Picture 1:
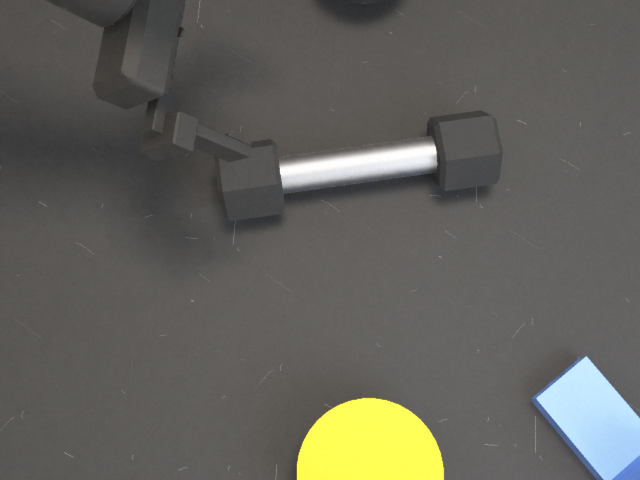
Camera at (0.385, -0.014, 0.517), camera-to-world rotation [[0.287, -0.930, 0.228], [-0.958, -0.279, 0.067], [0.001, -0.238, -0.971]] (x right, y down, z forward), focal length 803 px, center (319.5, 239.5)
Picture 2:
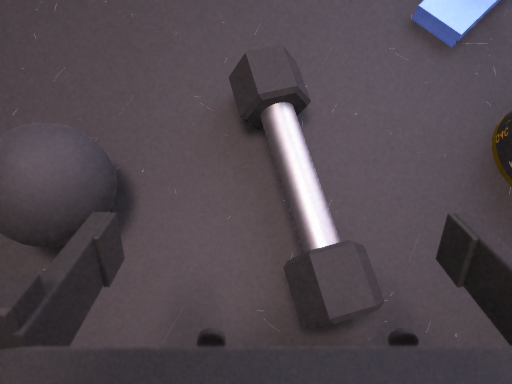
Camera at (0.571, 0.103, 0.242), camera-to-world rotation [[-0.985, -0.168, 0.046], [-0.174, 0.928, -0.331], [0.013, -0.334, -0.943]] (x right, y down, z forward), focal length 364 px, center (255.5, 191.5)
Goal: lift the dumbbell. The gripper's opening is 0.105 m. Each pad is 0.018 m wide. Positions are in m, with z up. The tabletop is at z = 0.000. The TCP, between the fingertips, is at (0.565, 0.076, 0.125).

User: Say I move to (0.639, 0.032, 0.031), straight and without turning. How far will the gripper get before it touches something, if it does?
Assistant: About 0.086 m

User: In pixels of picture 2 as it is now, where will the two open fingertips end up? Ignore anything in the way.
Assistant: (76, 180) and (247, 180)

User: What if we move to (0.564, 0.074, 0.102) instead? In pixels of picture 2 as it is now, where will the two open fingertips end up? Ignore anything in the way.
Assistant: (145, 243) and (415, 243)

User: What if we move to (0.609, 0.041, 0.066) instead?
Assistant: (96, 181) and (300, 181)

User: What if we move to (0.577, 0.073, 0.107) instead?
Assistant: (110, 232) and (388, 233)

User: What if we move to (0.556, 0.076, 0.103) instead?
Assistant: (165, 252) and (438, 253)
